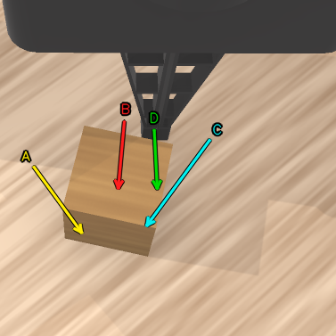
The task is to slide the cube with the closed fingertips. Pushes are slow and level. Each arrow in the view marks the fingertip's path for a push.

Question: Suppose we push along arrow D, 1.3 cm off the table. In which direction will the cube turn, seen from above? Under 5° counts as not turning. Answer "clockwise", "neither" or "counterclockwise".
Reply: clockwise
